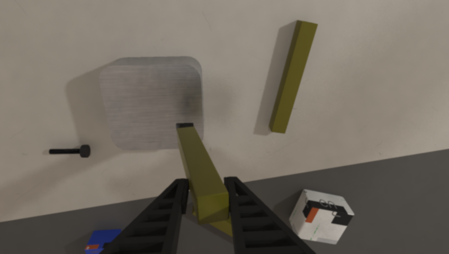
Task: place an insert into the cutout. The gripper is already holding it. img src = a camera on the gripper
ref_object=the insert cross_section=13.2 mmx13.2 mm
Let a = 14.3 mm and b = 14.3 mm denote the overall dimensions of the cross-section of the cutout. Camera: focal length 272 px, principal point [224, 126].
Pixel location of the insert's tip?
[186, 135]

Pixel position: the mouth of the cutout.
[185, 130]

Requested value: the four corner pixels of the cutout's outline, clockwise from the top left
[175, 123], [193, 122], [194, 138], [177, 138]

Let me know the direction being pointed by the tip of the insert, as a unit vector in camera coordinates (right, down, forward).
[-0.25, -0.28, 0.93]

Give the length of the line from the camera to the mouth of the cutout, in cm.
22.4 cm

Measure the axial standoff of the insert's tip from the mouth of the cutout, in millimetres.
22 mm

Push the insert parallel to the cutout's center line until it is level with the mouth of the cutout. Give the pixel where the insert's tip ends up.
[188, 123]

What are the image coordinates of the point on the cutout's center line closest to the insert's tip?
[182, 144]

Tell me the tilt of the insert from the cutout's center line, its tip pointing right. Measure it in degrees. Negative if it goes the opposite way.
-9

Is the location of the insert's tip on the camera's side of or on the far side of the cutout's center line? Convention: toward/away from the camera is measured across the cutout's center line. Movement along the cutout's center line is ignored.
Camera's side

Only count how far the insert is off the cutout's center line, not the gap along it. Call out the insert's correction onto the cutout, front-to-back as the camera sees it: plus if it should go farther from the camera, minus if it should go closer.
+7 mm

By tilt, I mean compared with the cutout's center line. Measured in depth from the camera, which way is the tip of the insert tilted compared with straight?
Away from the camera

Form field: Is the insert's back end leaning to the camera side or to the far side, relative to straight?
The back end leans 11° to the camera side.
